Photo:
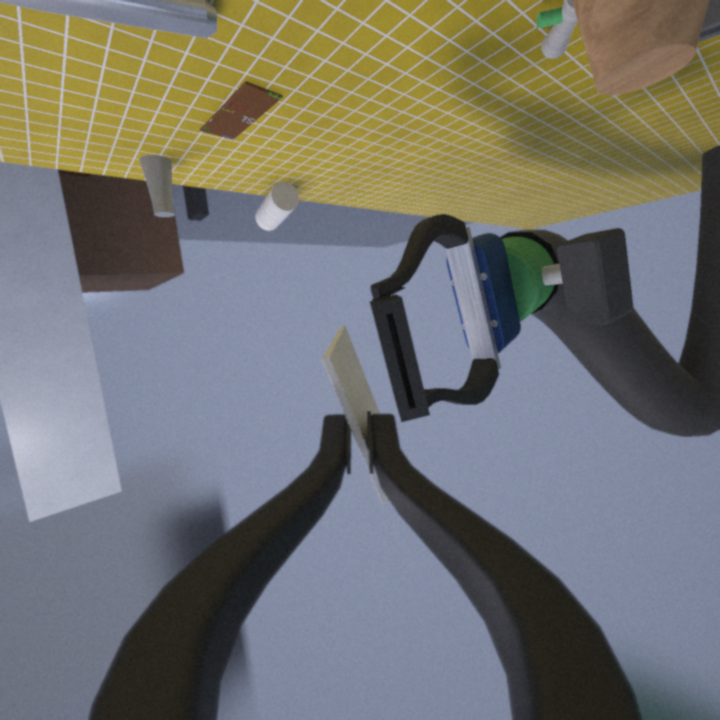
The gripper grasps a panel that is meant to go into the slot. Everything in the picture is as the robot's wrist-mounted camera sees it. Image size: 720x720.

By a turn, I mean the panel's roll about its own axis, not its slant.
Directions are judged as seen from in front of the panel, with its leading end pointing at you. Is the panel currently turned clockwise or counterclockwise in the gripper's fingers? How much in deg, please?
20.1° clockwise
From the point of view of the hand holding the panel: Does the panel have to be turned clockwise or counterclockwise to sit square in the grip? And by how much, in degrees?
20.1° clockwise
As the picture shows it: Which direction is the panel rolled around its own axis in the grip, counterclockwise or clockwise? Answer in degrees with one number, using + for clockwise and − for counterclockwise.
-20.1
